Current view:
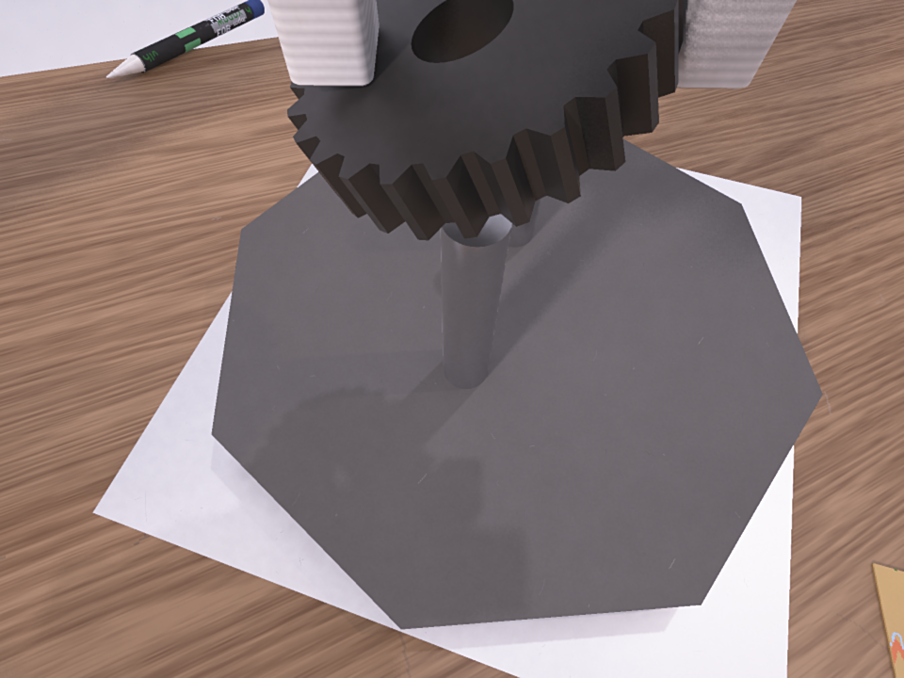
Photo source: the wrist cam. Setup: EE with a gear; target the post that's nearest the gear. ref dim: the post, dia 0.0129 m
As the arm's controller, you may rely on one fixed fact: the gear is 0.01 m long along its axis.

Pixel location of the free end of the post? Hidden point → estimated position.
(476, 218)
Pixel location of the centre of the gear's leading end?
(485, 91)
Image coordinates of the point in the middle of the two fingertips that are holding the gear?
(517, 54)
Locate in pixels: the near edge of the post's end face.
(474, 246)
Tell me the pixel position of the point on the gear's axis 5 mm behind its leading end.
(473, 59)
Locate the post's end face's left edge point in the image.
(440, 215)
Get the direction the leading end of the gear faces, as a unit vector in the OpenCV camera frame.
[0.35, 0.45, 0.82]
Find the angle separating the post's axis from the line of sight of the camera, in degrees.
41
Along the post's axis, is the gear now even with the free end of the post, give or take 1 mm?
No
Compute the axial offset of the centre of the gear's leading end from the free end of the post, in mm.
25.5
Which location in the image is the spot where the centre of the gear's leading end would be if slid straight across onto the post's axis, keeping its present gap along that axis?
(485, 92)
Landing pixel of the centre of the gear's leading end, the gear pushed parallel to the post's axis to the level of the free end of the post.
(476, 217)
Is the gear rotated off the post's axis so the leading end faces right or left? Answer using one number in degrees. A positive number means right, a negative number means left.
21
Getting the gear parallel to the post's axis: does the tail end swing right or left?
Right
